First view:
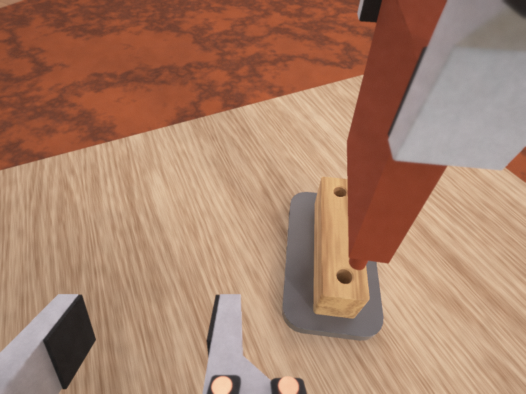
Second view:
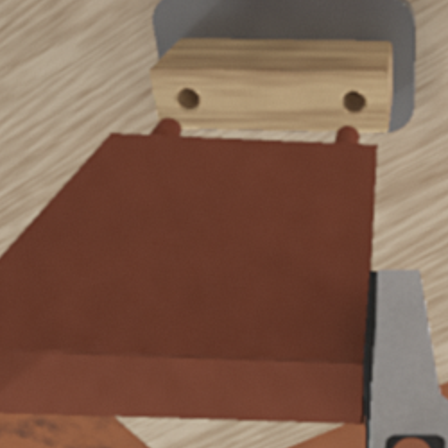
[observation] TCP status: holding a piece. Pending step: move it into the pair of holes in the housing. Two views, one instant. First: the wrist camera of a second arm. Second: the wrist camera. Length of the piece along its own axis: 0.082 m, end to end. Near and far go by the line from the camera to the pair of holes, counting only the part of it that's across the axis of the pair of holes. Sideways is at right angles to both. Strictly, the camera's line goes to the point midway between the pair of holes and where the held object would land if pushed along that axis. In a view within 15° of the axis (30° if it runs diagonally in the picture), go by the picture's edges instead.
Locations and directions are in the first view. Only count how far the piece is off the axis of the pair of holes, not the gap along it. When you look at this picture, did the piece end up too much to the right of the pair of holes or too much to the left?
right

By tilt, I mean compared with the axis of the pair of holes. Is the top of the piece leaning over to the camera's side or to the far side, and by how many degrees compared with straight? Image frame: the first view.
To the far side, 2 degrees.

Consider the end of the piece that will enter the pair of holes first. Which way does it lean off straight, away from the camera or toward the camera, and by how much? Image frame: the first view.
Toward the camera, 2°

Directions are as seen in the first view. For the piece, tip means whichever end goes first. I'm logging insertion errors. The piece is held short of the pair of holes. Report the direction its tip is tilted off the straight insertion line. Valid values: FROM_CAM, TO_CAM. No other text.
TO_CAM

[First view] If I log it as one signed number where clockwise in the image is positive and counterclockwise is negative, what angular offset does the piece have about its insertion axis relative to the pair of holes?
3°

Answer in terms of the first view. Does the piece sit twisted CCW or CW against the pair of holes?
It sits twisted 3° CW.

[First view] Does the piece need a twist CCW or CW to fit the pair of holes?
It needs a 3° twist CCW.

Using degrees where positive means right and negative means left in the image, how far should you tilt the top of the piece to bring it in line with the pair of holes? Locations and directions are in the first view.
3°

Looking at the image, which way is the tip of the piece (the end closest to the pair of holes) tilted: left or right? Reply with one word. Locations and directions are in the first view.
right

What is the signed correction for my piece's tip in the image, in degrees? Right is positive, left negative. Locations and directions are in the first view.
-3°

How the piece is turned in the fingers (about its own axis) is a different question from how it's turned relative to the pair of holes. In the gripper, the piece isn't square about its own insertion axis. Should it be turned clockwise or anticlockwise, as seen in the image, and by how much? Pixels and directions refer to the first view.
anticlockwise, 3°

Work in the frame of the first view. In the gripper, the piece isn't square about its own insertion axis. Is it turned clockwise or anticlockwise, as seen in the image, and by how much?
clockwise, 3°
